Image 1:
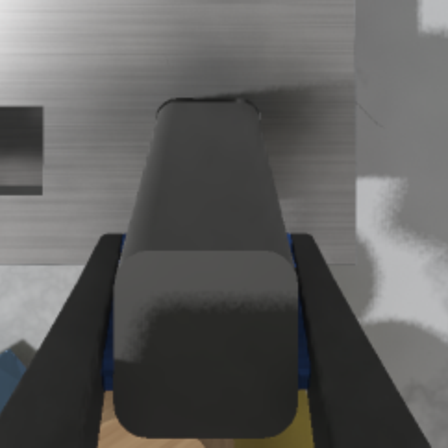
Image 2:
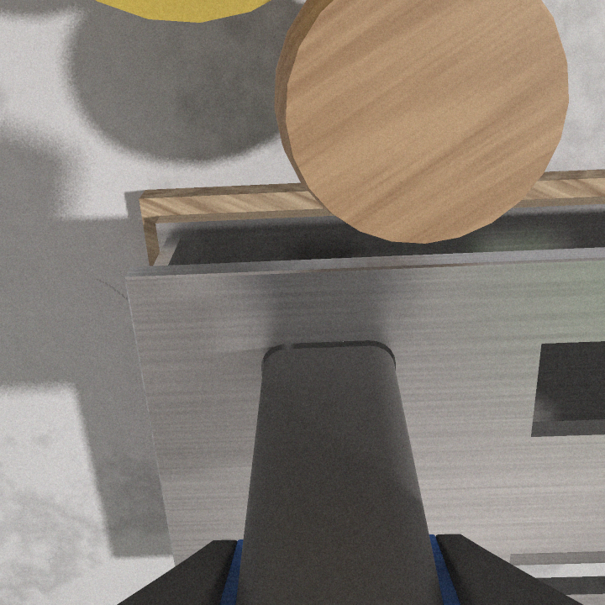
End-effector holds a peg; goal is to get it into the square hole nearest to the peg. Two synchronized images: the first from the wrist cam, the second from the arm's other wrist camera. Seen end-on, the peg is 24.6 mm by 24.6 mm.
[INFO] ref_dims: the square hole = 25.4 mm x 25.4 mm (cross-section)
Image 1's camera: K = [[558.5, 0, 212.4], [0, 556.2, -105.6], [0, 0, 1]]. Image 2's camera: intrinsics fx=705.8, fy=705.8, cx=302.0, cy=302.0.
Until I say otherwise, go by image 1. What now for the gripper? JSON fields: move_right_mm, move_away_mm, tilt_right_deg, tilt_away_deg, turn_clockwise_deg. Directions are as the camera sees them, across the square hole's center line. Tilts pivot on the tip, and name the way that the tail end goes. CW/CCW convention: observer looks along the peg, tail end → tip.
{"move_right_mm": 0.0, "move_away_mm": 0.0, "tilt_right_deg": 0, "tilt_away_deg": 0, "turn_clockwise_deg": 0}
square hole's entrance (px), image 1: [208, 151]
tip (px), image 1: [207, 153]
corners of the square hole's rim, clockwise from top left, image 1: [155, 98], [260, 98], [260, 204], [154, 204]
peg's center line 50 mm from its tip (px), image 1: [206, 300]
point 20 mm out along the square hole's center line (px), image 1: [207, 193]
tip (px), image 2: [329, 403]
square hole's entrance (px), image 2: [329, 399]
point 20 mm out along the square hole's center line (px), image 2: [332, 466]
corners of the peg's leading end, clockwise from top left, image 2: [261, 349], [394, 344], [393, 452], [270, 456]
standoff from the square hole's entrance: 1 mm
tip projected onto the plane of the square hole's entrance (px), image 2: [329, 399]
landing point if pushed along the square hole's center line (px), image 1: [207, 151]
